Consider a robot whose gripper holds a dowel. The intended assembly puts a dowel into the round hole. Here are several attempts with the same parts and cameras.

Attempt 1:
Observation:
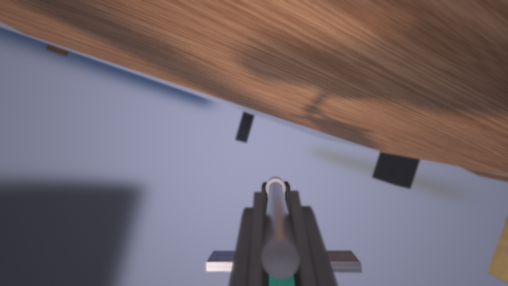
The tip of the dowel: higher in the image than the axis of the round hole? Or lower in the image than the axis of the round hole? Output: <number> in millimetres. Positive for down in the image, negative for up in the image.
0.0

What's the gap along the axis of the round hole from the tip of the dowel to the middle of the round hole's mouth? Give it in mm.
Unclear when looking along the axis: probably 5 to 16 mm. A look from the side would settle it.

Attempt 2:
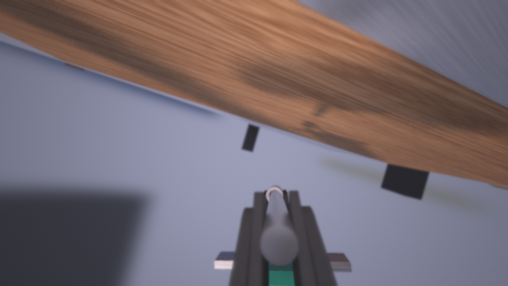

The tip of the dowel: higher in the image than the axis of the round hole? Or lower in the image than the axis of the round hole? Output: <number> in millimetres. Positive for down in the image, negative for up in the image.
-0.6

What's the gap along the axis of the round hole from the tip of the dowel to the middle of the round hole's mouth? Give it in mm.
Unclear when looking along the axis: probably 21 to 34 mm. A look from the side would settle it.

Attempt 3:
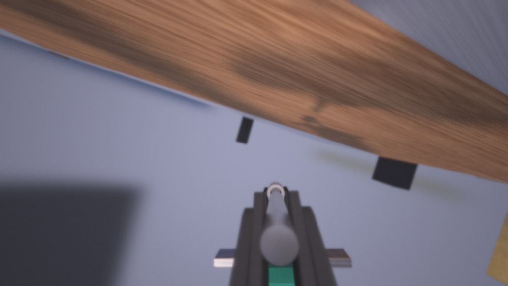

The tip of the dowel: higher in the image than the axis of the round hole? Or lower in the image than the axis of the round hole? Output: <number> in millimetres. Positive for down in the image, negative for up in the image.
0.0

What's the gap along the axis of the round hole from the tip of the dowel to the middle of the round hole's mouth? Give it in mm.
Unclear when looking along the axis: probably 19 to 31 mm. A look from the side would settle it.

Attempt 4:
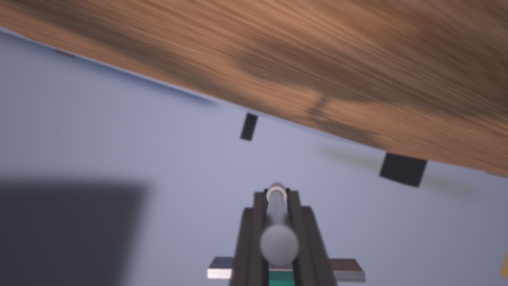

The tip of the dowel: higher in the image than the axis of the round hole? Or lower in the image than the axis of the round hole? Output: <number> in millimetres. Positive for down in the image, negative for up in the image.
-0.1

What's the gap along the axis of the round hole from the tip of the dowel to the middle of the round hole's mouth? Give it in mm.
Unclear when looking along the axis: probably 3 to 15 mm. A look from the side would settle it.

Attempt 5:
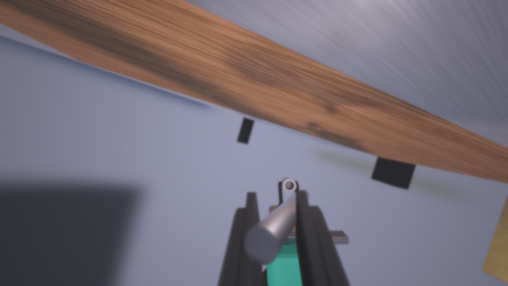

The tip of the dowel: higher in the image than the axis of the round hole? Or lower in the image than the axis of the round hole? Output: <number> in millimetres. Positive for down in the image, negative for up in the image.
+1.2

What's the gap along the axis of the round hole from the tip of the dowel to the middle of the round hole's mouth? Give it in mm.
Unclear when looking along the axis: probably 51 to 67 mm. A look from the side would settle it.

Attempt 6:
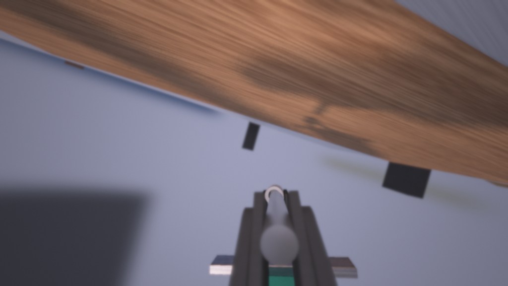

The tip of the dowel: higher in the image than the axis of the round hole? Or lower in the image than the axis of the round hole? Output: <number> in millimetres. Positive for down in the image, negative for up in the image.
-0.1

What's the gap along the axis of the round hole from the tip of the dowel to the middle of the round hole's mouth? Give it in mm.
Unclear when looking along the axis: probably 13 to 25 mm. A look from the side would settle it.

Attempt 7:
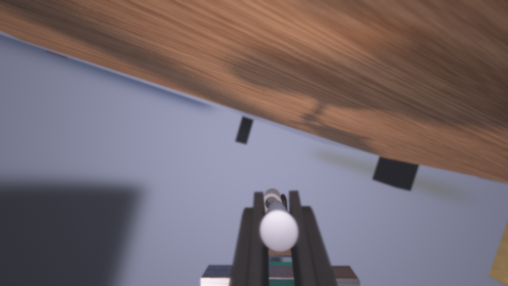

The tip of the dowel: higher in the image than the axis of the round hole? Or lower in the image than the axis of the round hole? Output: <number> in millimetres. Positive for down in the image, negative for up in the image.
+0.5

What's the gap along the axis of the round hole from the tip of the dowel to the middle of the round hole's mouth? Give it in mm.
Unclear when looking along the axis: probably 3 to 14 mm. A look from the side would settle it.
